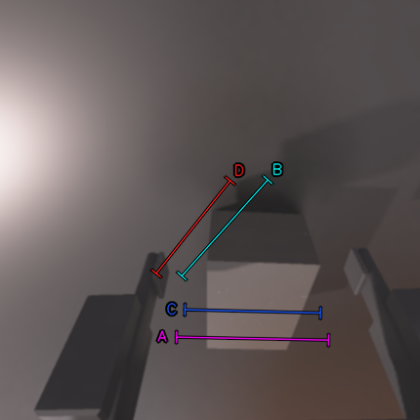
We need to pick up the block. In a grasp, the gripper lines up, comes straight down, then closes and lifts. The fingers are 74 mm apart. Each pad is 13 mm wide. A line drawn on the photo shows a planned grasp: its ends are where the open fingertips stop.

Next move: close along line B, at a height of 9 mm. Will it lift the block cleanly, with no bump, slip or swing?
No
